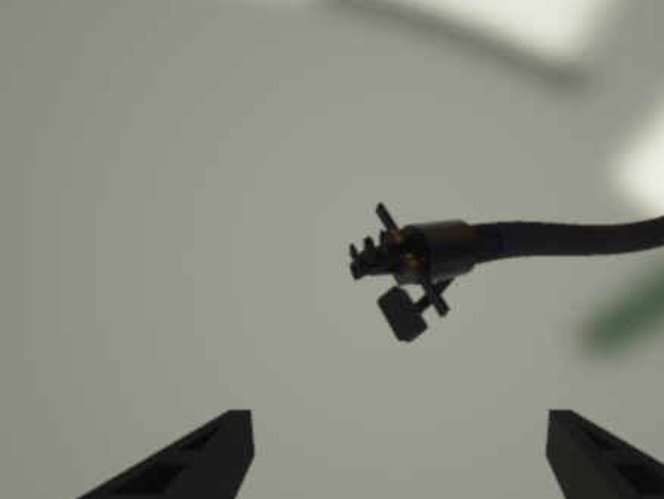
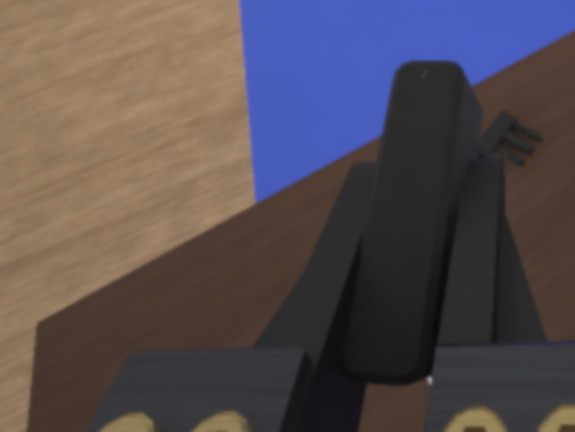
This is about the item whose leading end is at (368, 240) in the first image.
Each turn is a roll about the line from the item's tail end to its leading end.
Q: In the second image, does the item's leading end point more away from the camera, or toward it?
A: away
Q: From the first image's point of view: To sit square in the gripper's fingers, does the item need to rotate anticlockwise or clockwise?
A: clockwise
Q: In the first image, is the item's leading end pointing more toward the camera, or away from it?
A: toward
